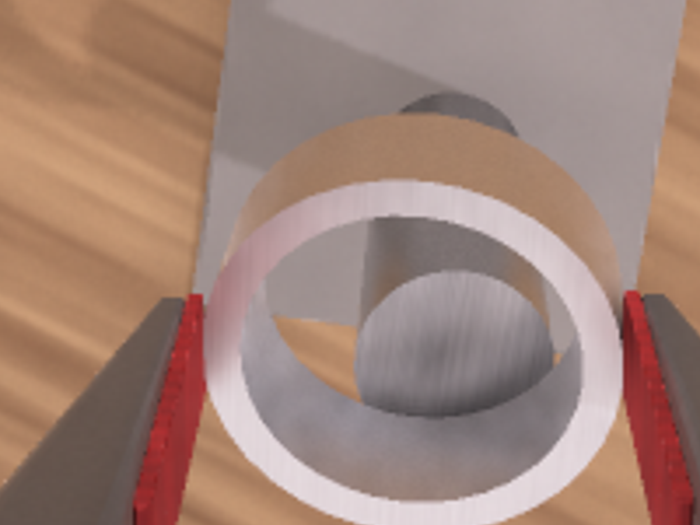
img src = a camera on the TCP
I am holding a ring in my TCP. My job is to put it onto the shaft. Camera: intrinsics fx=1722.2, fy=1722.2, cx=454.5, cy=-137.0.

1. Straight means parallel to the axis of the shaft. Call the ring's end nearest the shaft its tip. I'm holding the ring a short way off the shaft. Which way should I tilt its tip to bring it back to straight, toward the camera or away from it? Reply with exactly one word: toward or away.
away
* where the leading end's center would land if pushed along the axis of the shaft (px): [423, 269]
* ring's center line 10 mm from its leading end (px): [412, 352]
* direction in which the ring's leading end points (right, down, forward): [0.07, -0.36, 0.93]
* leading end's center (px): [423, 285]
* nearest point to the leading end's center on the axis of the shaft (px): [455, 384]
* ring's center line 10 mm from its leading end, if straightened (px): [422, 333]
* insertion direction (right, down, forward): [-0.01, -0.17, 0.98]
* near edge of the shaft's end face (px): [454, 271]
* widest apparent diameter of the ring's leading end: 395 px
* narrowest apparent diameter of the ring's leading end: 331 px

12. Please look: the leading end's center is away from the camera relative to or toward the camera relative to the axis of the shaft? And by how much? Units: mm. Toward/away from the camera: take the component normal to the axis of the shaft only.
toward, 9.9 mm

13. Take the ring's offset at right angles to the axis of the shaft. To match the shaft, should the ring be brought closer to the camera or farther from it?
Farther
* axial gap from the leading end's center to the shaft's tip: 3.9 mm

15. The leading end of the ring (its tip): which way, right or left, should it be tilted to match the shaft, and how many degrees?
Left, 5.0°
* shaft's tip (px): [454, 365]
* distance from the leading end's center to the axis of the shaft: 10.4 mm
